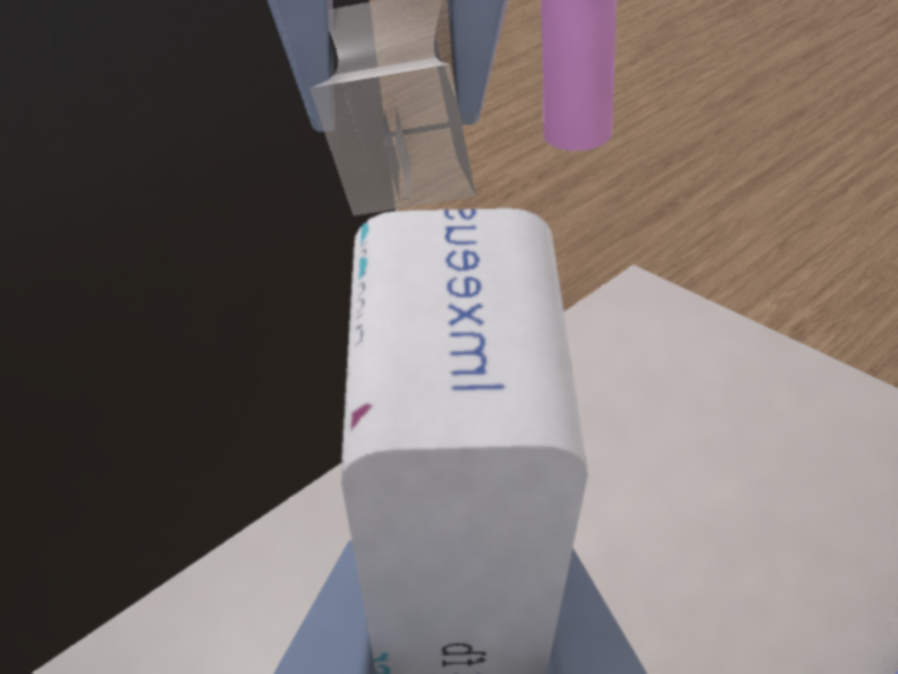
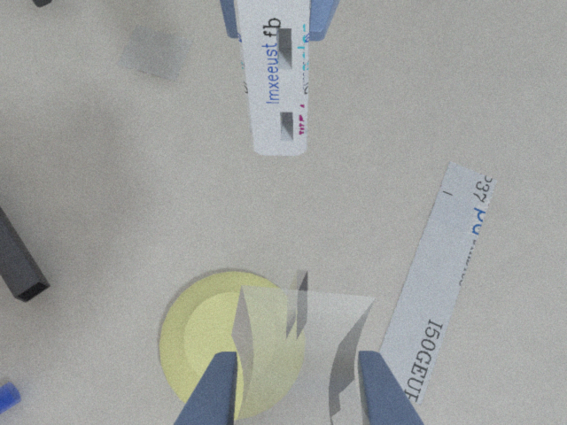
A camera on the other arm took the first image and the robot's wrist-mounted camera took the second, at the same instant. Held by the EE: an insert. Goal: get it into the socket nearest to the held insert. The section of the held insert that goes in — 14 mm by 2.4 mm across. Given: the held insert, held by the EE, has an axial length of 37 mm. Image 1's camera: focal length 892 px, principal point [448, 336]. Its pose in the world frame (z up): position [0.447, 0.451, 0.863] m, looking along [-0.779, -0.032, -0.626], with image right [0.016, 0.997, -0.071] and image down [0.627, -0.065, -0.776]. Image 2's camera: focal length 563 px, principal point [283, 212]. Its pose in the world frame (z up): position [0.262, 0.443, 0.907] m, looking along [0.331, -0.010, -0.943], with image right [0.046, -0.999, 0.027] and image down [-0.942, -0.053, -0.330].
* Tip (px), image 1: [397, 173]
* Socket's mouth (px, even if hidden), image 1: [432, 474]
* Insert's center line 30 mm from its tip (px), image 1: [398, 85]
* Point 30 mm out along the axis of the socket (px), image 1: [429, 317]
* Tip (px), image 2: [297, 281]
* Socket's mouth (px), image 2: [284, 49]
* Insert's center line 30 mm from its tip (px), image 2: [293, 416]
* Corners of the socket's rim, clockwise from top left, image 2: [276, 28], [291, 28], [292, 69], [277, 69]
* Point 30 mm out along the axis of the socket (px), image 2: [280, 132]
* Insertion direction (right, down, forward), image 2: [0.04, -0.87, 0.50]
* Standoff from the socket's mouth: 70.7 mm
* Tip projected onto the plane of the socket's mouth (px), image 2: [304, 57]
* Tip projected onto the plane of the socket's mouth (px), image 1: [393, 487]
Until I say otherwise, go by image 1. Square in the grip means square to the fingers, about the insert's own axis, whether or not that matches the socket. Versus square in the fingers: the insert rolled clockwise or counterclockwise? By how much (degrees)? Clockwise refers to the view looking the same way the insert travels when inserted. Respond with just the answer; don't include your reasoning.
Clockwise, 10°
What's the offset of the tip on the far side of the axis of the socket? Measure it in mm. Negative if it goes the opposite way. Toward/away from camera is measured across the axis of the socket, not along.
3.3
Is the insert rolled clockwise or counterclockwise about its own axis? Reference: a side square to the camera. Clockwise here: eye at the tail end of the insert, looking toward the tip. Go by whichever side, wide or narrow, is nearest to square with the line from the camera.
Clockwise
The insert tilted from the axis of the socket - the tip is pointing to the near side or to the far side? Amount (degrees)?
0°
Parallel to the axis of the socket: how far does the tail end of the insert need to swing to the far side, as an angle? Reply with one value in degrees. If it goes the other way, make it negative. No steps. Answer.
0
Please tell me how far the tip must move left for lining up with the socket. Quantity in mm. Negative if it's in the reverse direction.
-5.6
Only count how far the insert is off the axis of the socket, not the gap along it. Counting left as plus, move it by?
-5.6 mm
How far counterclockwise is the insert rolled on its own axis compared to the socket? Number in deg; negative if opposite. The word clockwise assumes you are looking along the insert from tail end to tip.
-10
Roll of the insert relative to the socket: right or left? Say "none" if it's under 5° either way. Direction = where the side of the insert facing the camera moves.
Left
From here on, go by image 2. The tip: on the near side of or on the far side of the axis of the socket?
Far side
